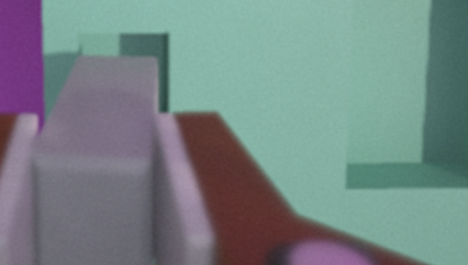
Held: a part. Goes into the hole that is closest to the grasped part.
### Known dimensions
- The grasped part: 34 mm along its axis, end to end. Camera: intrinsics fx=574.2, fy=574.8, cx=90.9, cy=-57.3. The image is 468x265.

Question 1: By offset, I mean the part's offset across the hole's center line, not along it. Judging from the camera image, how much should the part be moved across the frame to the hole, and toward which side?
1.2 mm toward the right

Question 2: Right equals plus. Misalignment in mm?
-1.2 mm

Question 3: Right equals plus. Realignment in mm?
1.2 mm

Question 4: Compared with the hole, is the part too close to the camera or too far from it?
Too far

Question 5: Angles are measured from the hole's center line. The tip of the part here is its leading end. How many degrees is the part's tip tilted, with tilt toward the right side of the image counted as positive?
7°

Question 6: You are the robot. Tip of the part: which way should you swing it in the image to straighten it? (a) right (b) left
b
